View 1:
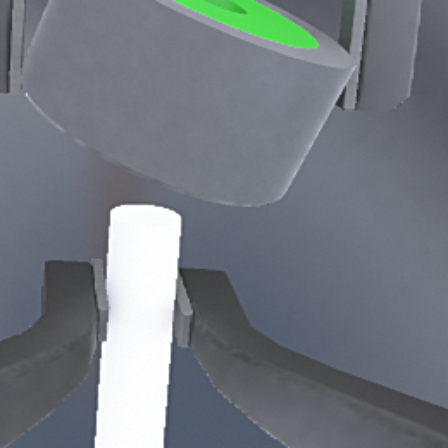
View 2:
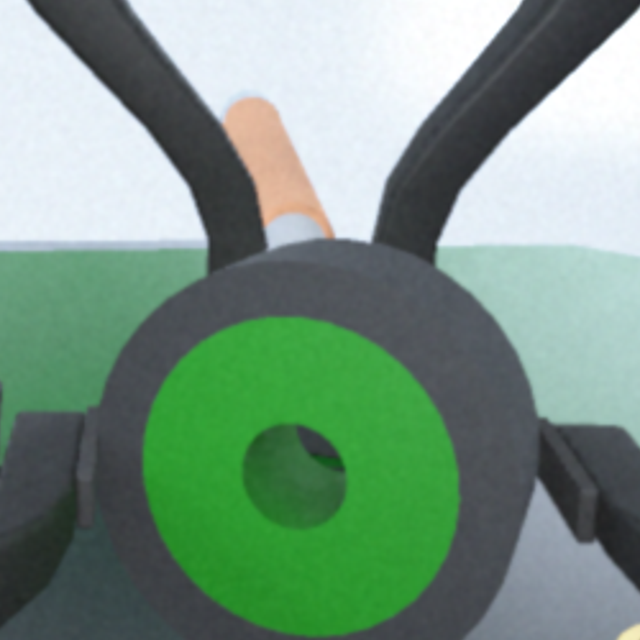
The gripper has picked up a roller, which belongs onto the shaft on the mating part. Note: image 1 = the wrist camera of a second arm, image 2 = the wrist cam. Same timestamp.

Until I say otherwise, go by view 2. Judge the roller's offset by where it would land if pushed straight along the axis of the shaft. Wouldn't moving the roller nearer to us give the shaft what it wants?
Yes
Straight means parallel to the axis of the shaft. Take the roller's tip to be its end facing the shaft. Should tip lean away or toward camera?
toward
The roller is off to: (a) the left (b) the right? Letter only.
a
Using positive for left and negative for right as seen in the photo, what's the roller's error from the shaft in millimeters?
+1 mm
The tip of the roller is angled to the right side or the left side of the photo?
It is angled to the right side.
